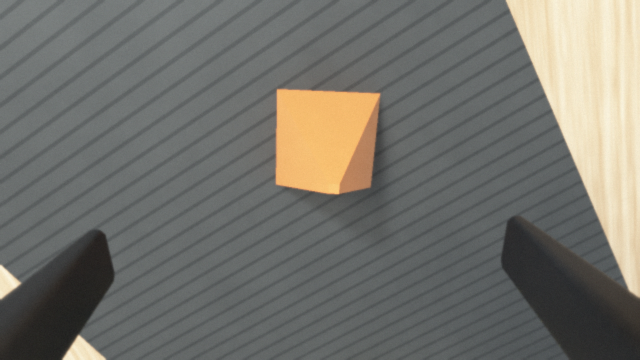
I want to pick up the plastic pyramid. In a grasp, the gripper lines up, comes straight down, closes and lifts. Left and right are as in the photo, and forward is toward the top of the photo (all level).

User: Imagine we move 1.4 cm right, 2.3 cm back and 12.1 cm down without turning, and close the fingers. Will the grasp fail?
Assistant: No

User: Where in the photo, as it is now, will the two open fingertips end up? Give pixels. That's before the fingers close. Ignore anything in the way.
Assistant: (241, 161) and (423, 156)

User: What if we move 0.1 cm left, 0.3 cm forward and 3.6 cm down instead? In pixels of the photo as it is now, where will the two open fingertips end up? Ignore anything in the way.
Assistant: (151, 179) and (452, 170)

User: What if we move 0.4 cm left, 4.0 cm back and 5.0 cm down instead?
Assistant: (172, 271) and (420, 263)

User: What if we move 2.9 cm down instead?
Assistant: (150, 199) and (462, 189)

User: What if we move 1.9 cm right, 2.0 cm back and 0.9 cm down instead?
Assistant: (208, 299) and (545, 287)

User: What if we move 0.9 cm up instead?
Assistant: (92, 278) and (521, 263)

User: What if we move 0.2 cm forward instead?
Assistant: (107, 246) and (506, 233)
